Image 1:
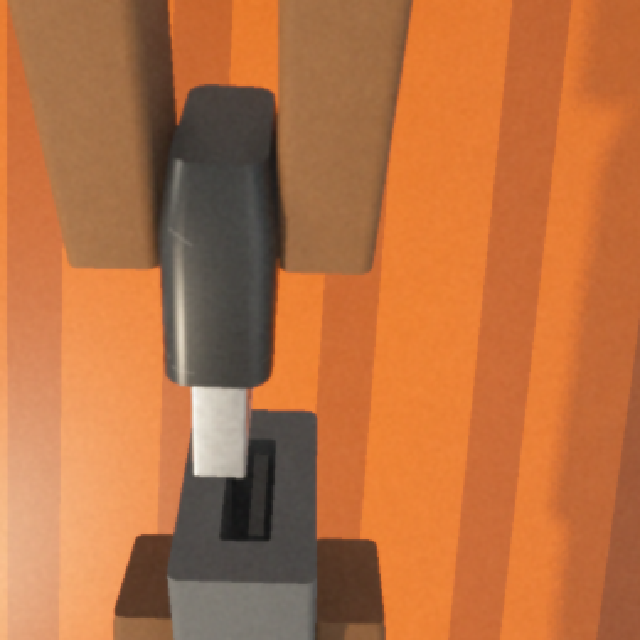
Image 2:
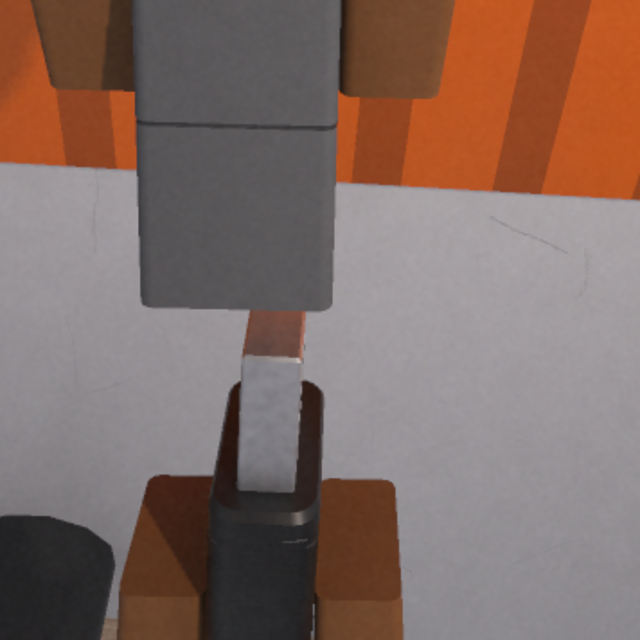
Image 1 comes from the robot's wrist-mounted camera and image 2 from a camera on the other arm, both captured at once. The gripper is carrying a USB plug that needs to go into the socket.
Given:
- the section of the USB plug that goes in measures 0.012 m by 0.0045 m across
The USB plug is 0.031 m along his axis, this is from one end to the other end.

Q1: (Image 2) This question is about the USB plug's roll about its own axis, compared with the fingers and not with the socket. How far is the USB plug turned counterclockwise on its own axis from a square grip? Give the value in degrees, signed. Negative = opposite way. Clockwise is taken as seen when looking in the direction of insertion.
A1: 0
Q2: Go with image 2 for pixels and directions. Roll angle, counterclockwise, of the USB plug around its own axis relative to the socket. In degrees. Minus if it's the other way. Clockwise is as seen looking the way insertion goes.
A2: 0
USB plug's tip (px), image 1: (225, 426)
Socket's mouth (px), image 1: (249, 486)
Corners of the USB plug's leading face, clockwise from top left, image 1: (208, 380), (253, 382), (245, 479), (193, 477)
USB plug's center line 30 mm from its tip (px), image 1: (225, 137)
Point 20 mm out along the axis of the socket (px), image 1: (245, 322)
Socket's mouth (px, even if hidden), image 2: (250, 232)
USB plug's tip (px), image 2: (277, 311)
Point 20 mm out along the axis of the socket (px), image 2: (249, 450)
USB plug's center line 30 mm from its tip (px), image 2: (262, 612)
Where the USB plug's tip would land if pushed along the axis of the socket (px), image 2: (278, 229)
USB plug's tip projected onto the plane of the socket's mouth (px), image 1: (227, 481)
